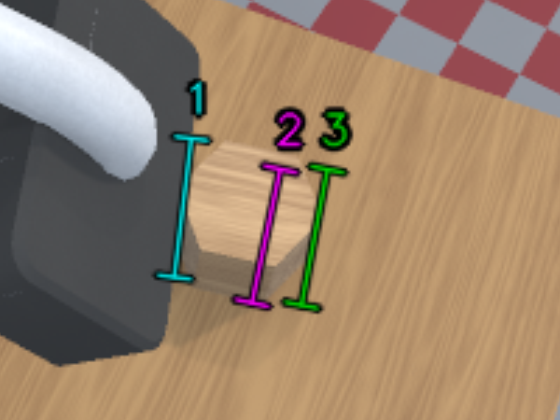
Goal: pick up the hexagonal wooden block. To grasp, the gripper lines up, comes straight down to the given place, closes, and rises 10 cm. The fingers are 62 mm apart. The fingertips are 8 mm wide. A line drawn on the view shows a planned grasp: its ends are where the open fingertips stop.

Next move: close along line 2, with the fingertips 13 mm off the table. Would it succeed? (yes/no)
yes
